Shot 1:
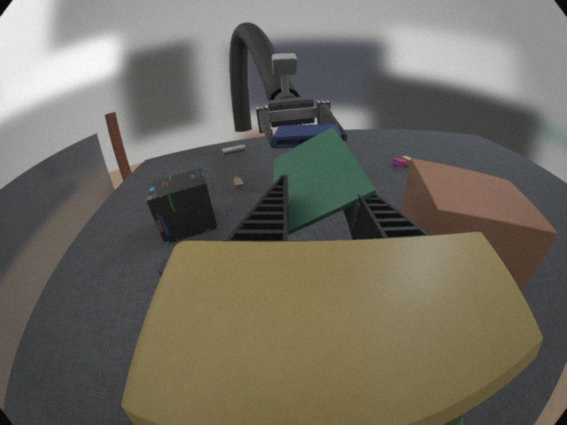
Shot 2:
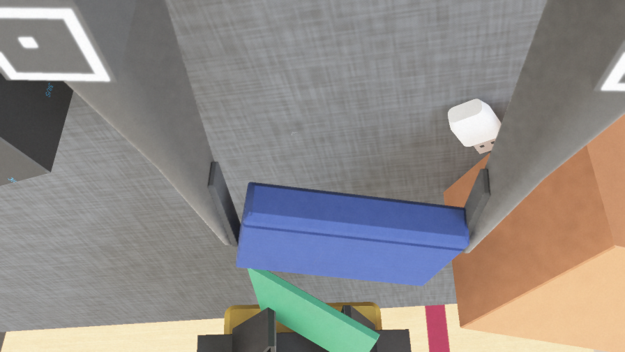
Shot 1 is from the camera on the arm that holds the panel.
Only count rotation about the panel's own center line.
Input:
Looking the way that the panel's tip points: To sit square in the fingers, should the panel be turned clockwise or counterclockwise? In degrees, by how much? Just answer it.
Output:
32° clockwise
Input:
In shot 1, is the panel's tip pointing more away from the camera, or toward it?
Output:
Away
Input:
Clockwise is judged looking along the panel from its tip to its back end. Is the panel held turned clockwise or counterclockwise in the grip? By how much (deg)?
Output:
32° clockwise
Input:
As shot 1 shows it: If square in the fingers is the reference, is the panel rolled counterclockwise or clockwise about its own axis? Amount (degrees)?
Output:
32° counterclockwise
